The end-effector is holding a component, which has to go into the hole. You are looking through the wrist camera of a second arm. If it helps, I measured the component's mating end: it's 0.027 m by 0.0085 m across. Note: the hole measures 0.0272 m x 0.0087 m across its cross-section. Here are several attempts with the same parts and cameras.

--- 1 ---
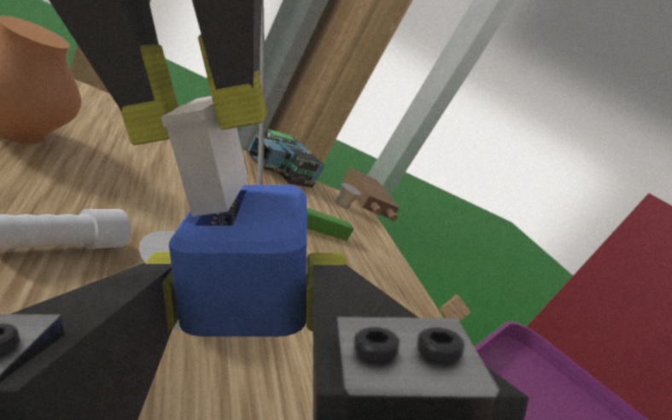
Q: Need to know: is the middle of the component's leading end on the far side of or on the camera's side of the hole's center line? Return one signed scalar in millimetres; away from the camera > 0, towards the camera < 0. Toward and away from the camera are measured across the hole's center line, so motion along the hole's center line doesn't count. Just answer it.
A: 0.0
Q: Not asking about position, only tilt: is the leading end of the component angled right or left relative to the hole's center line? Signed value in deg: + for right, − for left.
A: 9
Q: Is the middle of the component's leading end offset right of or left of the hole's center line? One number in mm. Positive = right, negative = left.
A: 0.0
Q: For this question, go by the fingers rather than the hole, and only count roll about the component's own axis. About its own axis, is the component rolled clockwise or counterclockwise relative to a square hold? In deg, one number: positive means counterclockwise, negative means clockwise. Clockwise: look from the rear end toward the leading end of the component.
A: -3
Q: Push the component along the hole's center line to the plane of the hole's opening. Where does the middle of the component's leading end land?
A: [223, 206]

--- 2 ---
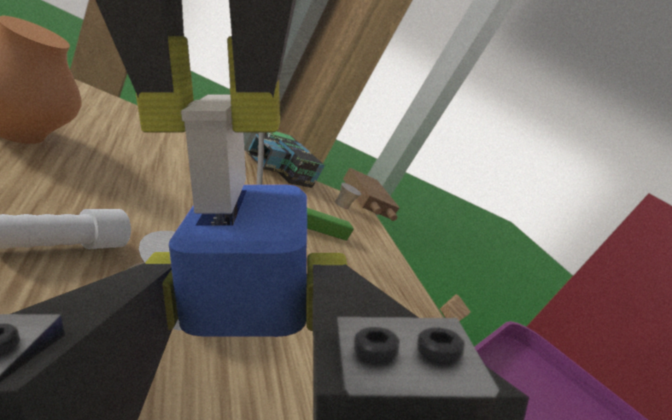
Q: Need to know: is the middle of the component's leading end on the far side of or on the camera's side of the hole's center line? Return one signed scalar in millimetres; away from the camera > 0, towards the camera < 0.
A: 0.0
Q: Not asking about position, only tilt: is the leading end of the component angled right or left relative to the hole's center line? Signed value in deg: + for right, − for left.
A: 0
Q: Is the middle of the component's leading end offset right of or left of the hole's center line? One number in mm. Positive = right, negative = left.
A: 0.0
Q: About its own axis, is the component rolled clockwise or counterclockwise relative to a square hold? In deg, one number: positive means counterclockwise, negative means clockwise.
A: 0
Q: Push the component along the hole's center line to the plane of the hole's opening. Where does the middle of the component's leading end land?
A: [223, 206]

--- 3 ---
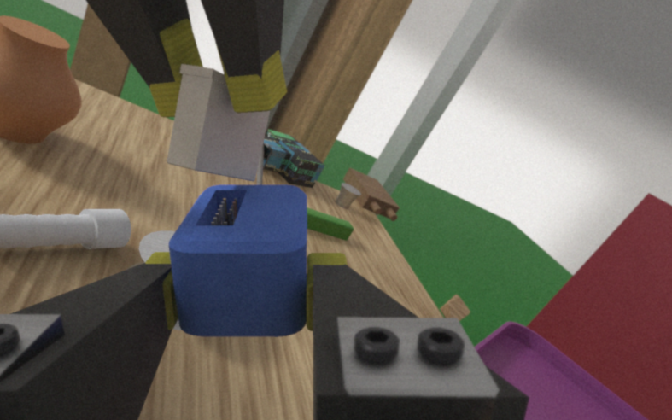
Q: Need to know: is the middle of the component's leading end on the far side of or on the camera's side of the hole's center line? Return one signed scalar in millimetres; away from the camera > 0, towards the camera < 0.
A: 6.0
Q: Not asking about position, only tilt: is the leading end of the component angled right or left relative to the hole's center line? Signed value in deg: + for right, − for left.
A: -16
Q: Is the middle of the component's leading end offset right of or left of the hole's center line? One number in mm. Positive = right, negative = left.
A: -1.7
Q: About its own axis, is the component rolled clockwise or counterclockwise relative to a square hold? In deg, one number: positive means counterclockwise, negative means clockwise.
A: -4
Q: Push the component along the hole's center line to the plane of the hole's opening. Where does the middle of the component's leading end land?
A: [216, 199]

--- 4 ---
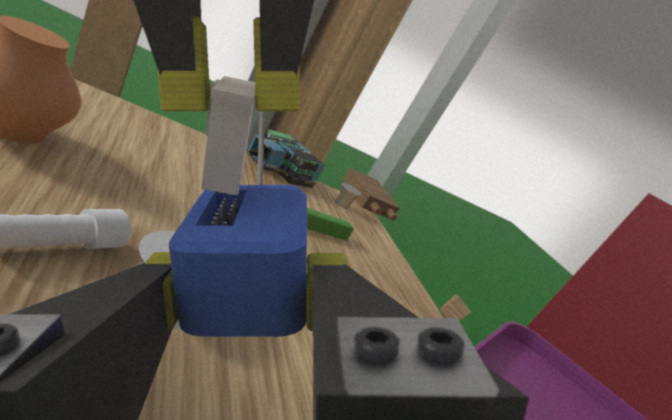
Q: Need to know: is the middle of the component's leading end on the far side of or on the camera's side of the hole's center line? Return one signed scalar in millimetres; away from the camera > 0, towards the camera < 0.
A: 4.9
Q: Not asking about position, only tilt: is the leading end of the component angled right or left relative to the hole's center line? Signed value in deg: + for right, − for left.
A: -12
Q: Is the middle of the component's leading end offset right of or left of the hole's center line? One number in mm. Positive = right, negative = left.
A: 0.8
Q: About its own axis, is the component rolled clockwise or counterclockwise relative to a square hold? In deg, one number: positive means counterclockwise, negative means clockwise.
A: 0
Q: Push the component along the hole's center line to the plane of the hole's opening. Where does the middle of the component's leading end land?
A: [226, 199]

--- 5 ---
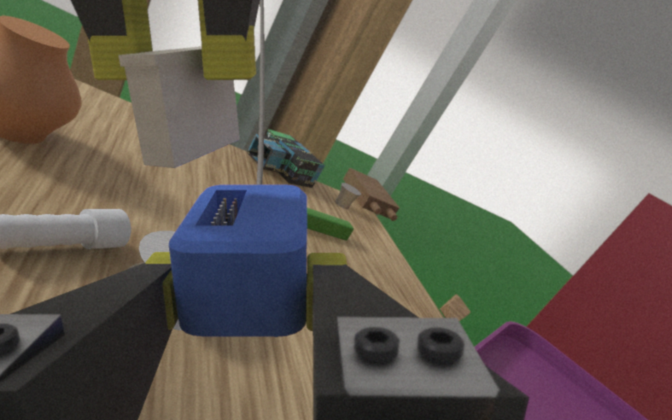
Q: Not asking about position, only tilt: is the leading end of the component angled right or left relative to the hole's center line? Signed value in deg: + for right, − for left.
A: 3
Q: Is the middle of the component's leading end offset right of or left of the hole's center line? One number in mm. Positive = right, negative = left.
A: -5.6
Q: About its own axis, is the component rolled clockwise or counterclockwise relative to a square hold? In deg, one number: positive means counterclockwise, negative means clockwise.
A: -24
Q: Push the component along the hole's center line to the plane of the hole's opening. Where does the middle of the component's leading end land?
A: [201, 206]

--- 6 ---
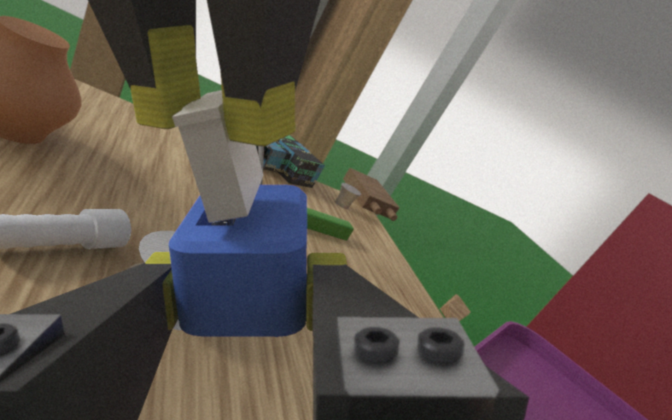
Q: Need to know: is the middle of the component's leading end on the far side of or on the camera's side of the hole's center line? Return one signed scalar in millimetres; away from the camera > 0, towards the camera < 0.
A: -8.4
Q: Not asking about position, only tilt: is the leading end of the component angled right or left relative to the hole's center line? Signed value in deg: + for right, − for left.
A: 12
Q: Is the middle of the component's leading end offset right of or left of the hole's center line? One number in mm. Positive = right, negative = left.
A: 3.9
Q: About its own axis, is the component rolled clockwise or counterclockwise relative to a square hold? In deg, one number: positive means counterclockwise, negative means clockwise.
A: 28
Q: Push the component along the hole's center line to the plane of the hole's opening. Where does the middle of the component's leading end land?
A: [240, 216]

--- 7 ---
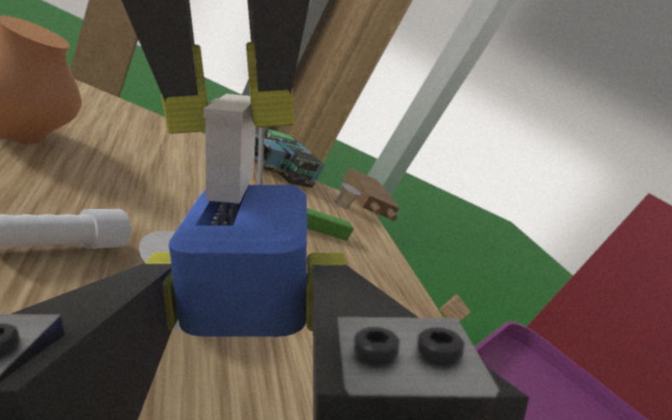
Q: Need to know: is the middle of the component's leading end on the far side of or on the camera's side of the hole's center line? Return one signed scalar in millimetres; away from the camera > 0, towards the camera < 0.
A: 12.3
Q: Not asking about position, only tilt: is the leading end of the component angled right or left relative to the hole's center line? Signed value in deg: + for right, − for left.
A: -5
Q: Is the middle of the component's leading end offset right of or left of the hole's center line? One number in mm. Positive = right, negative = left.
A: 2.5
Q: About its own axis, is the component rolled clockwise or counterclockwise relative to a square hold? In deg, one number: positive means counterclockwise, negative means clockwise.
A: -11
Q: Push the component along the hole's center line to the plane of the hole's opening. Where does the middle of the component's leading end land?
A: [232, 191]

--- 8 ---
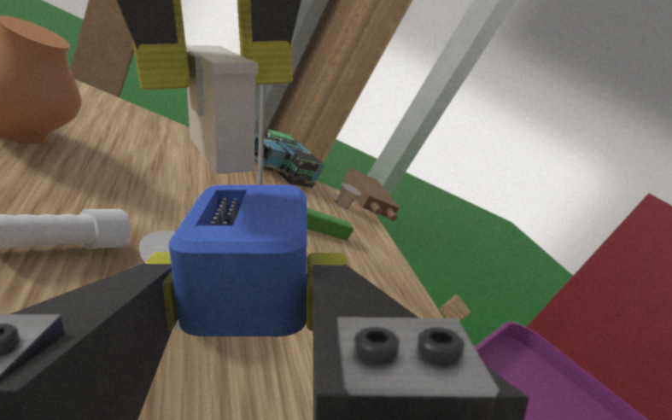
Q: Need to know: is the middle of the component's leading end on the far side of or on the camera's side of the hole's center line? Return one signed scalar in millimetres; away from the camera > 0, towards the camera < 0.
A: 0.1
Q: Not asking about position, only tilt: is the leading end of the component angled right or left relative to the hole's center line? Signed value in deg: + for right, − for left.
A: -3
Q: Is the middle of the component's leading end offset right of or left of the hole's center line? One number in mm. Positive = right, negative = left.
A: 0.0
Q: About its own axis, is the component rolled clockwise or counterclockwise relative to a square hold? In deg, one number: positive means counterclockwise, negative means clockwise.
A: 11
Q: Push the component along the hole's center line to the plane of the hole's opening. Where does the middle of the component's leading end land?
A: [223, 206]
